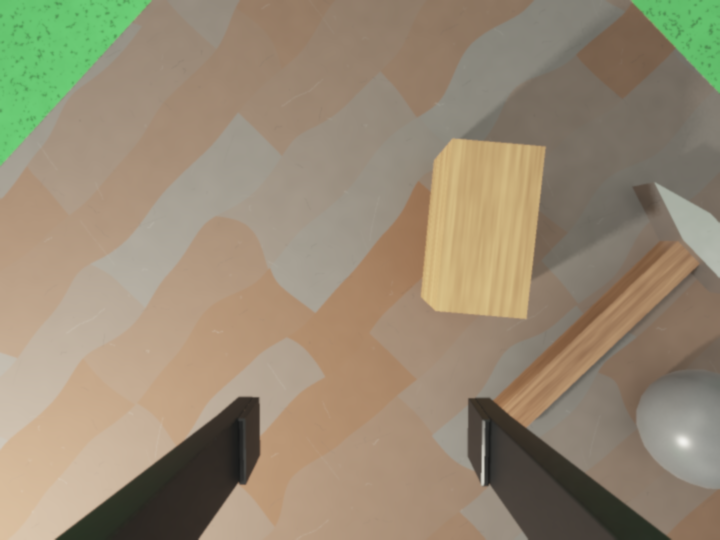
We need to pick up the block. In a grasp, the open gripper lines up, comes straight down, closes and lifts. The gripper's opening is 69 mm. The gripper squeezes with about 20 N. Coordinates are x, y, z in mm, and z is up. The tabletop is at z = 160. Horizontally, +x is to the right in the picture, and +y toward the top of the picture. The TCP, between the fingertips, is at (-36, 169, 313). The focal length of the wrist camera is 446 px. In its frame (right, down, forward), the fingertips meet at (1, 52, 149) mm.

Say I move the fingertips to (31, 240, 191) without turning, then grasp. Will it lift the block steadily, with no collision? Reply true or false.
true

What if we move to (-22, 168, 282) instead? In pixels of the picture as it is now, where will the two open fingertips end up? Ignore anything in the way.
(312, 397) and (483, 397)

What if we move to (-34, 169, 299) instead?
(272, 410) and (462, 411)

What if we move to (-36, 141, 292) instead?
(273, 474) and (453, 475)

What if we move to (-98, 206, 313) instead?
(70, 316) and (279, 316)

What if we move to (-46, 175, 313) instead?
(229, 408) and (436, 409)

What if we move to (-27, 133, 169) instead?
(325, 390) and (429, 390)
